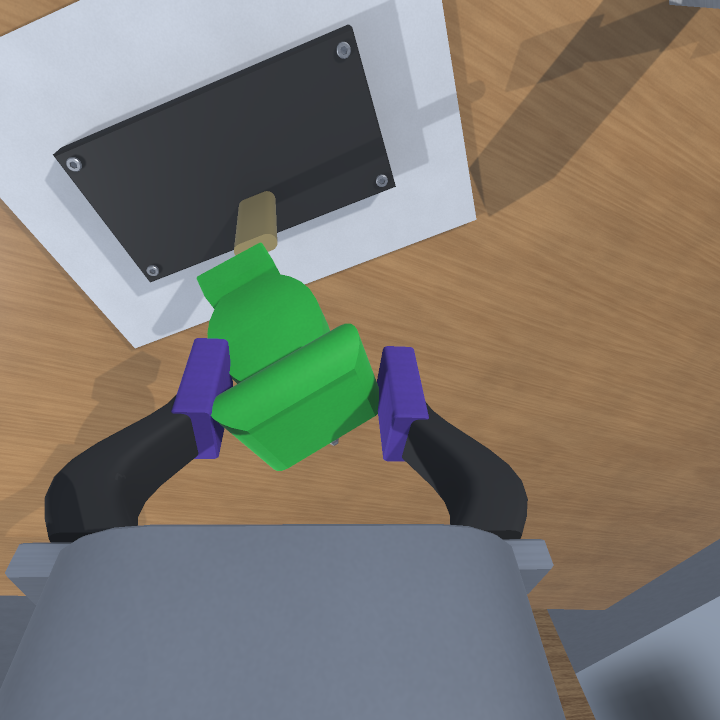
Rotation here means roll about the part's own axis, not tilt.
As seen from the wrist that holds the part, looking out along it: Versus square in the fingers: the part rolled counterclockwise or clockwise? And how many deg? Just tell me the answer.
21 degrees counterclockwise
